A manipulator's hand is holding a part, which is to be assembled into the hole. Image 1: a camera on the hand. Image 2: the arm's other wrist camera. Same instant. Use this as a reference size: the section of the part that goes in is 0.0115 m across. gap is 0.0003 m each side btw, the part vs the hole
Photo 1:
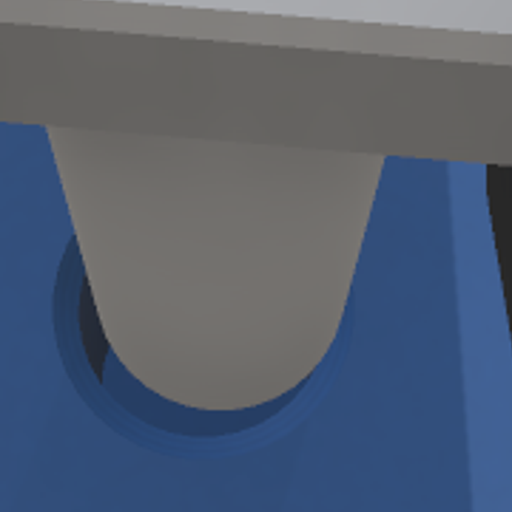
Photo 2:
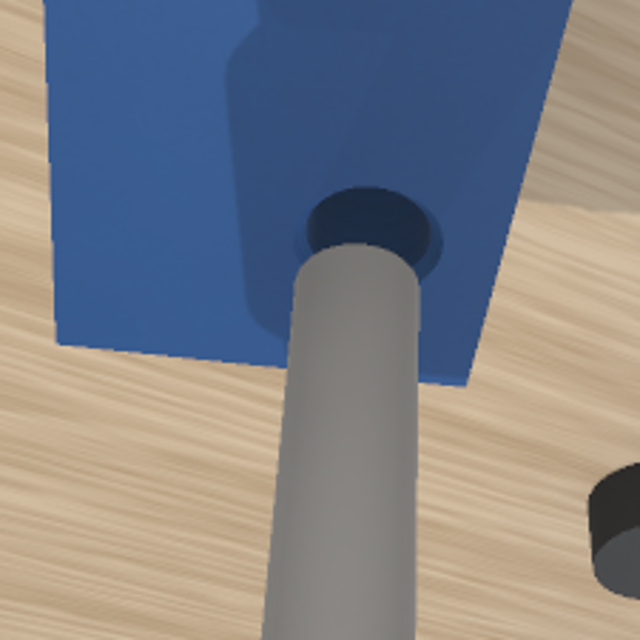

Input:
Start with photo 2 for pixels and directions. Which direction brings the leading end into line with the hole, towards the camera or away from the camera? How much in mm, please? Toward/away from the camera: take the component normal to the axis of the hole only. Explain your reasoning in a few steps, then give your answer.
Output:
Leading end at (357, 288), hole at (368, 242)
Gap along the axis ≈ 6.1 mm
Pushed straight in, it lands at (360, 243)
Its miss has a component of 1.7 px away from the camera
Scale that way ≈ 7.55 px/mm
Offset = 1.7 / 7.55 = 0.2 mm
Answer: towards, 0.2 mm
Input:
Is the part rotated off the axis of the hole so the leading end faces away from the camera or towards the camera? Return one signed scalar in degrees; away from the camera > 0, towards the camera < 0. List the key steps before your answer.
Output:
If it were straight, the part would be seen about 45° from end-on
It's seen about 46° from end-on
Its tail end leans 46 - 45 = 1° away from the camera, so its leading end points towards the camera
Answer: -1
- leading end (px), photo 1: (220, 284)
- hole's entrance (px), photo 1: (203, 307)
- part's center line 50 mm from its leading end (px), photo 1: (219, 30)
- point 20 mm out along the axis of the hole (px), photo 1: (202, 240)
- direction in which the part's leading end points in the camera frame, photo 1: [0.00, 0.31, 0.95]
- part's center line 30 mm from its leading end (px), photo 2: (342, 563)
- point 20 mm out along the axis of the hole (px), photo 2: (359, 402)
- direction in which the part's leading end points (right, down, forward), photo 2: [-0.05, -0.72, 0.70]
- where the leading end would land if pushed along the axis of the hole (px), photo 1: (219, 302)
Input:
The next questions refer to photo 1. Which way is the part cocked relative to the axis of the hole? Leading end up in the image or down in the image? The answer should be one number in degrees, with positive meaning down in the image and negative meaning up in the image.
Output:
0
